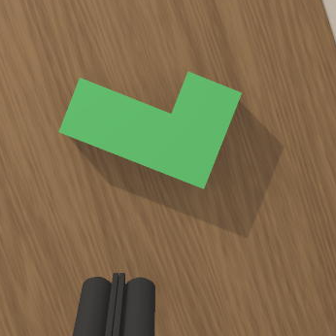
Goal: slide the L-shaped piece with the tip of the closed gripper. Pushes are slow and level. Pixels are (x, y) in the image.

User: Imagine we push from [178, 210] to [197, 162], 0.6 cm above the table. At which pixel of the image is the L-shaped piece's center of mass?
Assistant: [156, 127]

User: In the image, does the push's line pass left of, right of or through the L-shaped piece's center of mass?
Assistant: Right of it

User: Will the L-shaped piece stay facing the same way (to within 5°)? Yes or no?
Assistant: No
